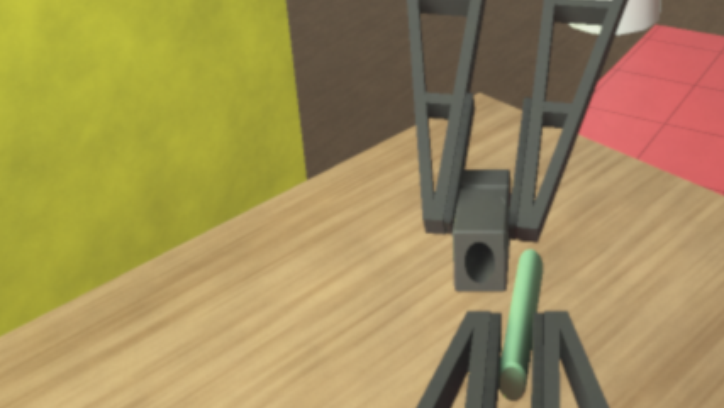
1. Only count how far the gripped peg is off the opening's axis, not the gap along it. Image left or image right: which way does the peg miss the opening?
Image right
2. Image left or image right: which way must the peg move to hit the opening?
Image left
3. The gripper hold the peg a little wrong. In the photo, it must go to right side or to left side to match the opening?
Left side
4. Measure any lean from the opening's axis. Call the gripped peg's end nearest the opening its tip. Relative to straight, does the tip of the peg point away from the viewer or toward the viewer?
toward
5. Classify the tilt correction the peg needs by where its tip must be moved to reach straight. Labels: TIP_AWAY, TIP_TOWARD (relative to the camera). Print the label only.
TIP_AWAY
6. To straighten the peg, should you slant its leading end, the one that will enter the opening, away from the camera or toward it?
away
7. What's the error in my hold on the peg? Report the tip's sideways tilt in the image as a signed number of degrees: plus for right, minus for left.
5°
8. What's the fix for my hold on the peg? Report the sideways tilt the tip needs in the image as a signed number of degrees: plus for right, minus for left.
-5°
